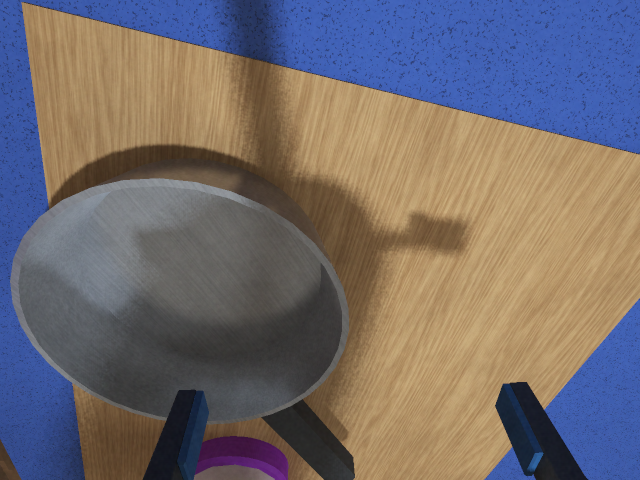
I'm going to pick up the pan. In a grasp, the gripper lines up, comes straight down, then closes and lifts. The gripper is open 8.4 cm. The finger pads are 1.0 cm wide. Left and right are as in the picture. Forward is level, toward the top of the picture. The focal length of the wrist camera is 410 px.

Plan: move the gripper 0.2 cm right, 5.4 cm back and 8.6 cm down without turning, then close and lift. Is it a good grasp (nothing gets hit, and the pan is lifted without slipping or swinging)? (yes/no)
no

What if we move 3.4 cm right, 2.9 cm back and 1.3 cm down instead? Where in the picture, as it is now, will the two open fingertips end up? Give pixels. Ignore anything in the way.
(323, 417) and (559, 411)

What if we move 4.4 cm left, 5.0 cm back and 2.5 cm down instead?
(129, 426) and (337, 421)
